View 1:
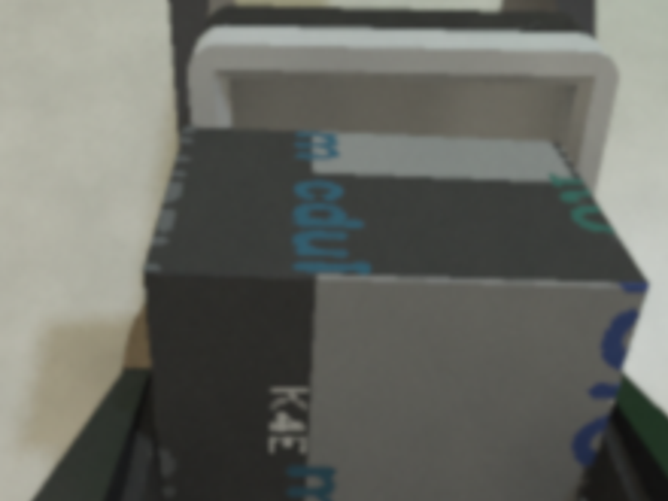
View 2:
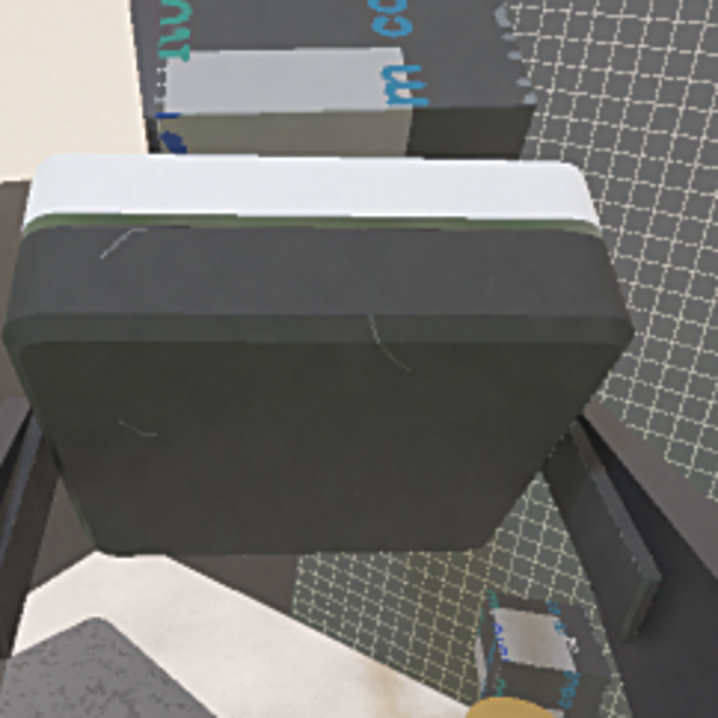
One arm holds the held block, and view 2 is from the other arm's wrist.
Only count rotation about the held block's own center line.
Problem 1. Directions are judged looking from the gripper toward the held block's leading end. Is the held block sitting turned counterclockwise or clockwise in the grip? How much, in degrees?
2.3 degrees clockwise

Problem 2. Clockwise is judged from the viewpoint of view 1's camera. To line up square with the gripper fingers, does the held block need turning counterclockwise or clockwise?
Counterclockwise

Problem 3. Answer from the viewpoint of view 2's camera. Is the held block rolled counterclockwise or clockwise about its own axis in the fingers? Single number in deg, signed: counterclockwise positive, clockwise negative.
2.3
